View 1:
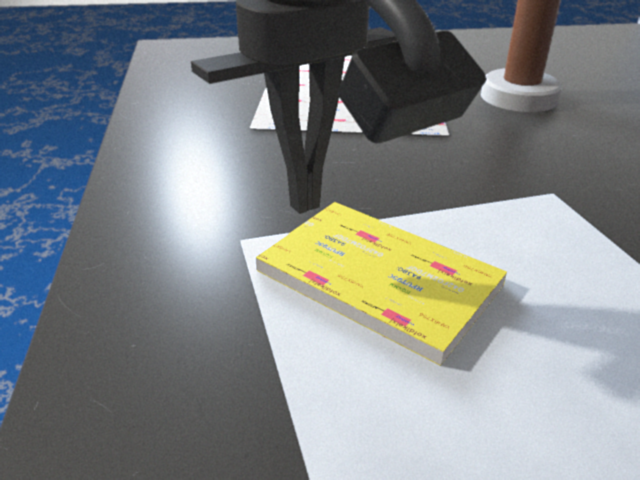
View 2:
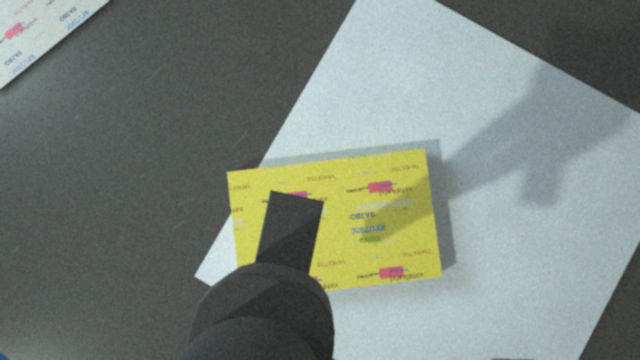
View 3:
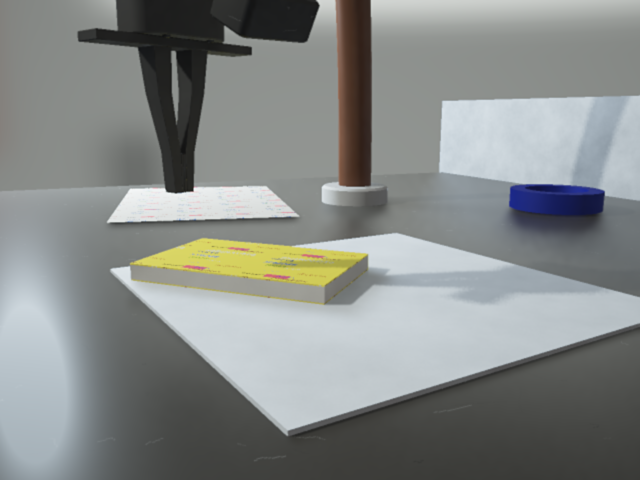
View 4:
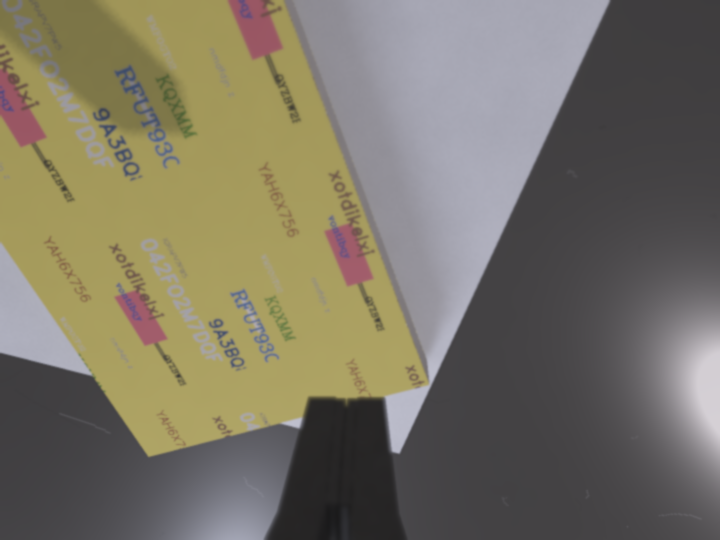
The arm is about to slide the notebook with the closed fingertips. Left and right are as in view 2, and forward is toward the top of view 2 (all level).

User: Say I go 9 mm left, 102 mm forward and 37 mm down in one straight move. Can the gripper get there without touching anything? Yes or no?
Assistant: Yes
